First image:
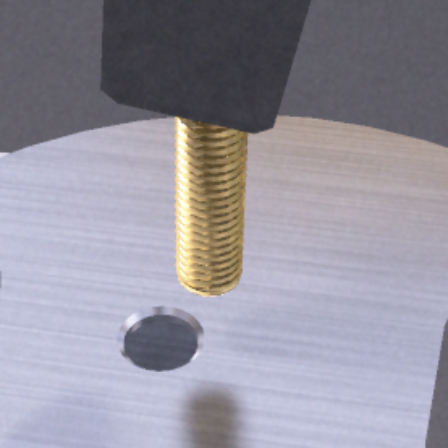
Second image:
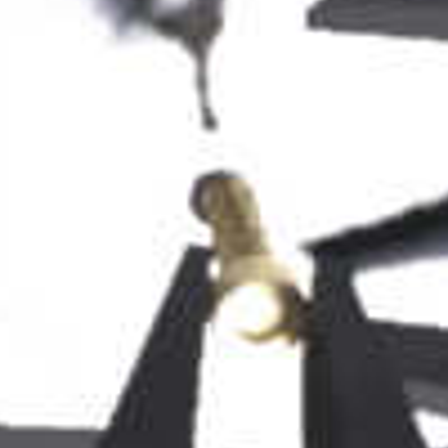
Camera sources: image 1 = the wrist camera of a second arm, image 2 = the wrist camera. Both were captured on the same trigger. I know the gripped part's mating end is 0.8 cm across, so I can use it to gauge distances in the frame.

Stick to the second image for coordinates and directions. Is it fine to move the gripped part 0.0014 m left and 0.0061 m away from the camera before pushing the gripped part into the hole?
Yes. It's already straight, so go ahead.
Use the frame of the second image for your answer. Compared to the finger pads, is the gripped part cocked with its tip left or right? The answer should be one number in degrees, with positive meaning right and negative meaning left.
-8
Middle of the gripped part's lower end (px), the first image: [208, 273]
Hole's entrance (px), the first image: [160, 338]
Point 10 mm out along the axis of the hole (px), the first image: [157, 282]
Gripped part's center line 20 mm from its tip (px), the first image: [211, 149]
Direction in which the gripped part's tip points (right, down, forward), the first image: [0.00, 0.71, 0.70]
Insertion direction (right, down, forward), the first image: [0.03, 0.73, 0.68]
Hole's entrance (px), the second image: [219, 198]
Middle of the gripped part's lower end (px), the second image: [228, 197]
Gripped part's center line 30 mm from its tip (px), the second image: [254, 298]
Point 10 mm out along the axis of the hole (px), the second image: [224, 228]
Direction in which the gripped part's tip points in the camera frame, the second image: [-0.11, -0.41, 0.91]
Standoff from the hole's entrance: 0.0123 m
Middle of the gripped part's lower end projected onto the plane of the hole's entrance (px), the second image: [222, 162]
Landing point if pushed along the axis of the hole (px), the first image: [210, 343]
